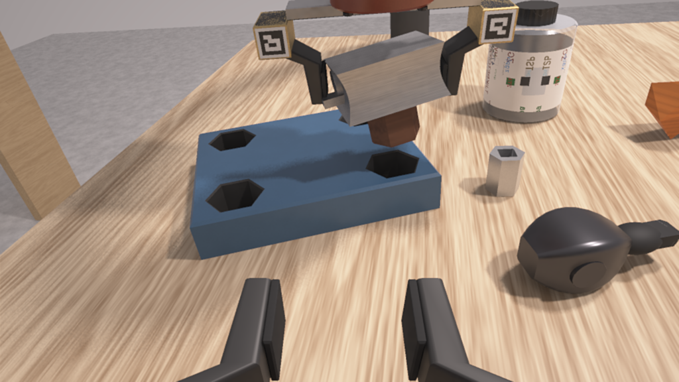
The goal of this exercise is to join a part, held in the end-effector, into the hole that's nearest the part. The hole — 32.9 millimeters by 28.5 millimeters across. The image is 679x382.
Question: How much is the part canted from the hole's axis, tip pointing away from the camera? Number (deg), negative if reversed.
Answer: -3
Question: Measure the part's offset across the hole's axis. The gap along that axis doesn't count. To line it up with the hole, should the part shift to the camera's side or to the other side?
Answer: the camera's side
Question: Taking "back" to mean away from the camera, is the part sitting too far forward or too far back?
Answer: too far back
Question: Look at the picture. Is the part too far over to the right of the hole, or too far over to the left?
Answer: right
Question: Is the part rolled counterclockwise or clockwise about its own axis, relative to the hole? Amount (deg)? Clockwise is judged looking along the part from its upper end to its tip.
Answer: clockwise, 1°
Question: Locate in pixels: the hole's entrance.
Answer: [392, 163]
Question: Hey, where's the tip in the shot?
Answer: [396, 136]
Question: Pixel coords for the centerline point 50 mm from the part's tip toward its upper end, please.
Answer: [380, 53]
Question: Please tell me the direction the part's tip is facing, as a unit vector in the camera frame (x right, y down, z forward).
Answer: [0.25, 0.83, 0.49]
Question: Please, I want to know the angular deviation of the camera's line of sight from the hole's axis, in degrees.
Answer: 59°
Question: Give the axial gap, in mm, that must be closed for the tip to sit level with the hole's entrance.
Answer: 17.0 mm
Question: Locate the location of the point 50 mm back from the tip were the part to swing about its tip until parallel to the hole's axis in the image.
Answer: [395, 52]
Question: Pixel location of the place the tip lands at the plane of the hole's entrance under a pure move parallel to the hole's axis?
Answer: [396, 160]
